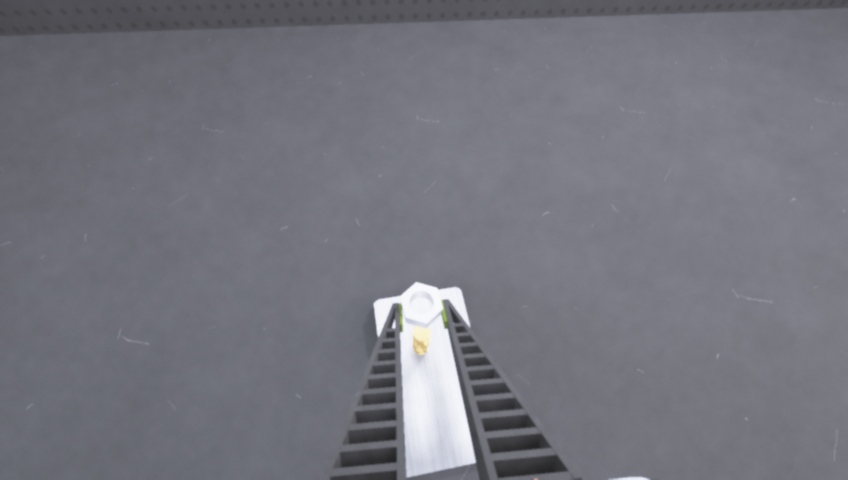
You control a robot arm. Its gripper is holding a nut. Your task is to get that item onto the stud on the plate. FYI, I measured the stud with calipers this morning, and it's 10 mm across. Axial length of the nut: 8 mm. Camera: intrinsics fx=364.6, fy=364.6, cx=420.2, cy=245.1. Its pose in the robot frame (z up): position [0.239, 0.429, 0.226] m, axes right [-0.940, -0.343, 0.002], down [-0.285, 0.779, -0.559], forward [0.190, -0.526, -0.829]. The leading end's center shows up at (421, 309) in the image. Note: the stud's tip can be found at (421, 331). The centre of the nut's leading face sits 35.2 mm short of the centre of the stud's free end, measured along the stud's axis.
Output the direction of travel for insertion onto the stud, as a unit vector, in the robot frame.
[0.05, -0.08, -1.00]
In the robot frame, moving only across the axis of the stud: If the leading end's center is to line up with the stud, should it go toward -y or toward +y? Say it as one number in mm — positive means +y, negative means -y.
-0.1
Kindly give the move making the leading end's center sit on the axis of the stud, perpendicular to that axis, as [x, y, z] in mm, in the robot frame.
[-1.0, -0.1, 0.0]
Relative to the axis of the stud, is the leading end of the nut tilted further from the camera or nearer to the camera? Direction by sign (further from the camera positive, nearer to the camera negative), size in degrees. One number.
0
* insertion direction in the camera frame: [-0.02, 0.48, 0.88]
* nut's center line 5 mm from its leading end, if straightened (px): (421, 305)
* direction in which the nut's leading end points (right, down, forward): [-0.02, 0.48, 0.88]
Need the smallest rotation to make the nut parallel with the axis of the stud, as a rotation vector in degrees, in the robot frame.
[0, 0, 0]
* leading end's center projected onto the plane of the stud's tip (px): (419, 331)
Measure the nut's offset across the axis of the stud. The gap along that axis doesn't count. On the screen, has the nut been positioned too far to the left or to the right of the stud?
It has been positioned too far to the left.
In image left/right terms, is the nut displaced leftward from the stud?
Yes
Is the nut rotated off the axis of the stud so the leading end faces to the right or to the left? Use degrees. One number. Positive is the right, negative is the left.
0
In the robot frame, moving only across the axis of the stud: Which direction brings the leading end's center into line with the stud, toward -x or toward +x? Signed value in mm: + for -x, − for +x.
1.0
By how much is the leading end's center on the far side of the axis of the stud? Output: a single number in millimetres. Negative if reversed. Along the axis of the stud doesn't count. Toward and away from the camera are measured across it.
0.1
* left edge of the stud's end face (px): (412, 330)
